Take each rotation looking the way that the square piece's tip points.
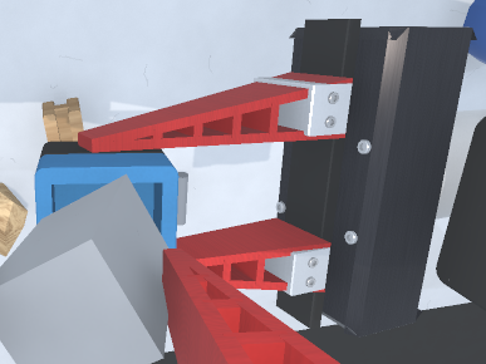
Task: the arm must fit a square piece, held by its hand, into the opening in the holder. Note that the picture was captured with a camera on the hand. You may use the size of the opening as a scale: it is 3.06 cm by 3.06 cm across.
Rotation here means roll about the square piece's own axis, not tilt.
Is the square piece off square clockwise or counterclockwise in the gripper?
Counterclockwise
